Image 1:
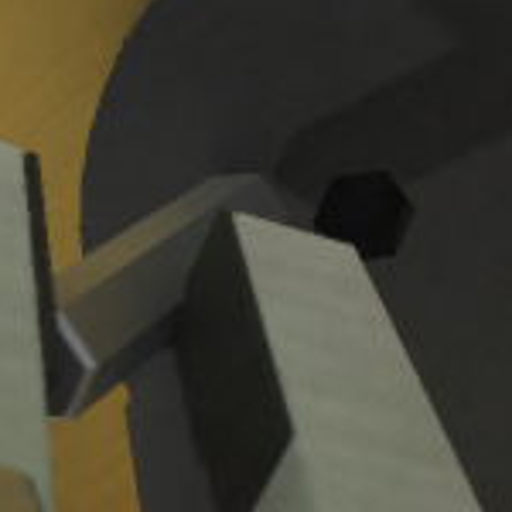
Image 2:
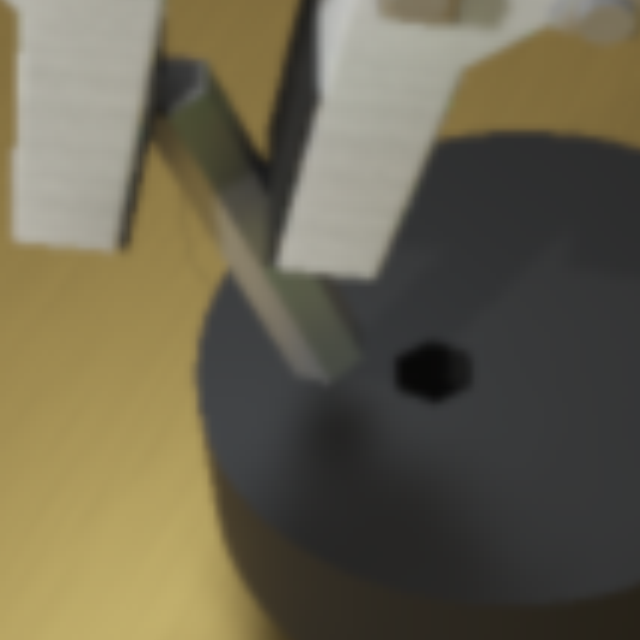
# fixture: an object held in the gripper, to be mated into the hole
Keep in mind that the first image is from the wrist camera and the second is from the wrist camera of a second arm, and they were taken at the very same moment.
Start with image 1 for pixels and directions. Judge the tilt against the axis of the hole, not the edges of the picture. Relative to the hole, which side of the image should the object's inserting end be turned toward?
Left
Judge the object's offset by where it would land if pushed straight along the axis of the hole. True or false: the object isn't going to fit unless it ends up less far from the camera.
False
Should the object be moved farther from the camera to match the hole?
Yes
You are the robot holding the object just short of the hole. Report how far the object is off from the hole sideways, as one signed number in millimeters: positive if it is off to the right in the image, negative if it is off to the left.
-10 mm
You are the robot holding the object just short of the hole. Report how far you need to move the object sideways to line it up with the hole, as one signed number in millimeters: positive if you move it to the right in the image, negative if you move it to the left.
+10 mm
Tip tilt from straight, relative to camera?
6° away from the camera.
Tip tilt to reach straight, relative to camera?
6° toward the camera.
